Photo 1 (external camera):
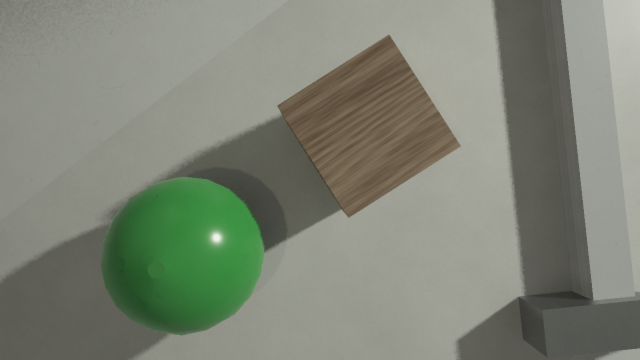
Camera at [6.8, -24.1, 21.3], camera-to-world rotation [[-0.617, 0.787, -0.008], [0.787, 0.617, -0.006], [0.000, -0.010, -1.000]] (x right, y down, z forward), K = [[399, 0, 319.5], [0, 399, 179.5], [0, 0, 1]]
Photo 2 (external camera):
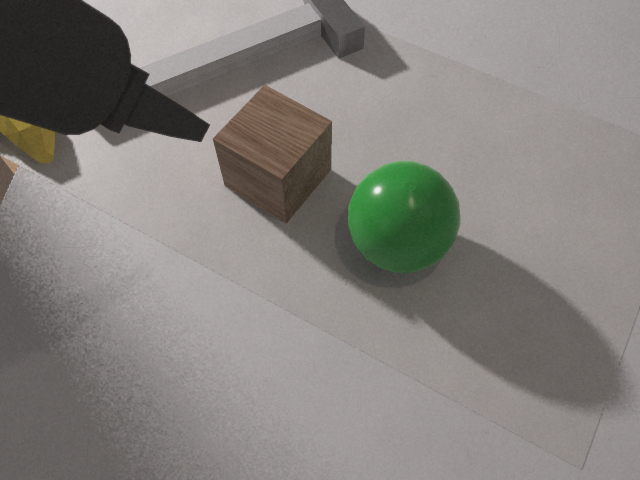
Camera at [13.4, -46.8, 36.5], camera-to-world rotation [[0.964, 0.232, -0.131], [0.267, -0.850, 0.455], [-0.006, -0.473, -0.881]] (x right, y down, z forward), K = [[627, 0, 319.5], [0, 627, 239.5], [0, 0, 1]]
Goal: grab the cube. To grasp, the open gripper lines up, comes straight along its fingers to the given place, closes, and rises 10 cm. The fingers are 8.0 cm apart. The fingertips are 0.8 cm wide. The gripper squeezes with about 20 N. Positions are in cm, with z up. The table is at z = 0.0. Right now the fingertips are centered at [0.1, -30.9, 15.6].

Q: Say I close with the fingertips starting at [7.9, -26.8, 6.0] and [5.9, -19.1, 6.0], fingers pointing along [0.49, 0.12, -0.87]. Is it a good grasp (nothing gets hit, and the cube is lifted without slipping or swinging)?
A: No

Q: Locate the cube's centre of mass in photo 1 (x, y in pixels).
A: [362, 134]
